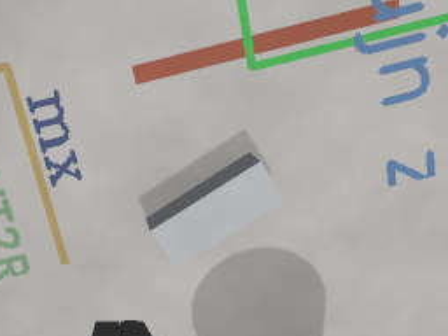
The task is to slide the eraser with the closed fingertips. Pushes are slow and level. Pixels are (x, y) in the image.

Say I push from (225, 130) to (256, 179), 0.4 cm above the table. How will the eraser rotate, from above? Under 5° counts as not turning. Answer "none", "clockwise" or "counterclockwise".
clockwise

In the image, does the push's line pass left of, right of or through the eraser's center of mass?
Right of it

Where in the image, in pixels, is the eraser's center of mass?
(213, 210)

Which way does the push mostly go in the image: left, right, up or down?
down
